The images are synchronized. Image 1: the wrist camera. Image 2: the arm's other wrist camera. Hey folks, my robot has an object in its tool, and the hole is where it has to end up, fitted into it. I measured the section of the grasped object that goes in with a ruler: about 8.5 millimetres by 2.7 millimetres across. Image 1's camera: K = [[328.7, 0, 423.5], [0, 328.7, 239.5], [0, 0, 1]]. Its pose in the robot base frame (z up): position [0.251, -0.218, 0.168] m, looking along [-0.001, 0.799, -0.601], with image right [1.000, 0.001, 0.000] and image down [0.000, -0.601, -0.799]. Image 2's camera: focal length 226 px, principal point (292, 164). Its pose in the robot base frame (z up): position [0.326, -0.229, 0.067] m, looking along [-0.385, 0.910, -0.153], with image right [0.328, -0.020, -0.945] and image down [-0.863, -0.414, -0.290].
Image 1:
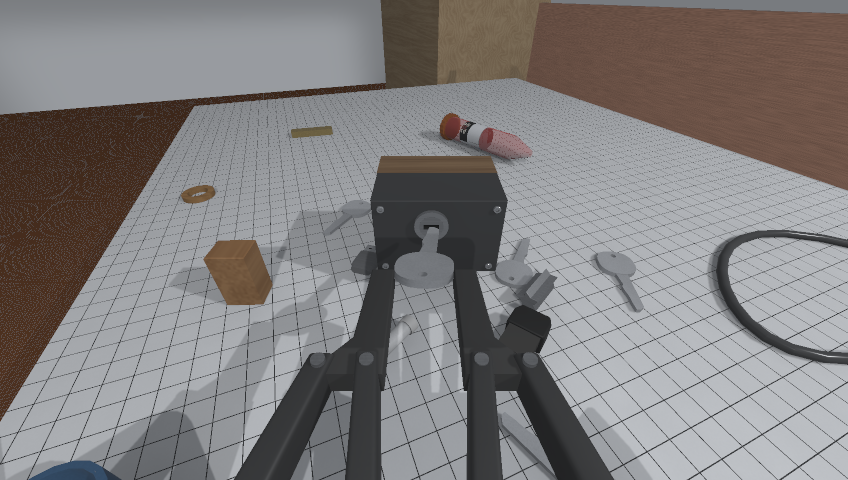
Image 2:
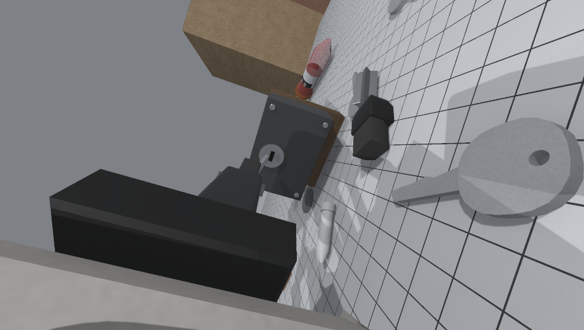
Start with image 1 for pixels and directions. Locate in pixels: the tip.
(431, 229)
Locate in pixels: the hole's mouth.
(431, 227)
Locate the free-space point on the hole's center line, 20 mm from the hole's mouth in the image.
(432, 248)
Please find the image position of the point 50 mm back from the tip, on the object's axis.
(423, 272)
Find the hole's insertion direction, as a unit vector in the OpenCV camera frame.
[0.00, -0.60, 0.80]
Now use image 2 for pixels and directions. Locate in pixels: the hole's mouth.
(271, 156)
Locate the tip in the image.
(266, 158)
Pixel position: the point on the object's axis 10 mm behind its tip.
(262, 163)
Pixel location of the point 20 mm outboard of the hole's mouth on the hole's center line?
(269, 166)
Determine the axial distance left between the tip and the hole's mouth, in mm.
6.8 mm
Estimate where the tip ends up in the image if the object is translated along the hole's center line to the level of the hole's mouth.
(267, 155)
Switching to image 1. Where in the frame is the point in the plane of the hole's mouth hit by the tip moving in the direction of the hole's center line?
(431, 222)
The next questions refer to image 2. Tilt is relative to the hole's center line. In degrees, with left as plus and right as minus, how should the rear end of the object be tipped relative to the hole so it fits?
-13°
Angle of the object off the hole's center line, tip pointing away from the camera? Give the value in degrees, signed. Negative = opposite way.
-4
